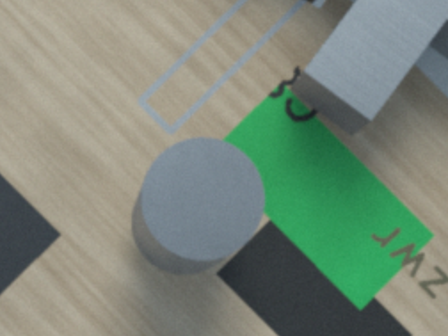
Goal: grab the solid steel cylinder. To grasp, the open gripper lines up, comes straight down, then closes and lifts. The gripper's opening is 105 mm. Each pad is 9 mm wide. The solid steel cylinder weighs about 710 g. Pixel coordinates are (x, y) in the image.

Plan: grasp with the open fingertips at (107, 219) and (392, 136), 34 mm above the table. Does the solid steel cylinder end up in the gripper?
Yes
